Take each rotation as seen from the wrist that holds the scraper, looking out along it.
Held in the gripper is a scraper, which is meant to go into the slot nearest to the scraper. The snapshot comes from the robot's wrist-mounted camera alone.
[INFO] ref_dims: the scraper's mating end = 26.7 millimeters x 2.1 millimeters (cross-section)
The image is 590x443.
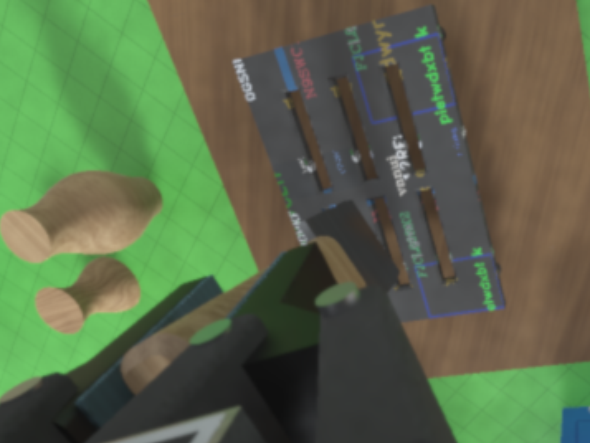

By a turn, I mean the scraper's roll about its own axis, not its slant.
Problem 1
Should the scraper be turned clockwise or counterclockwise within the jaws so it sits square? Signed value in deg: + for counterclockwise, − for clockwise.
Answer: -13
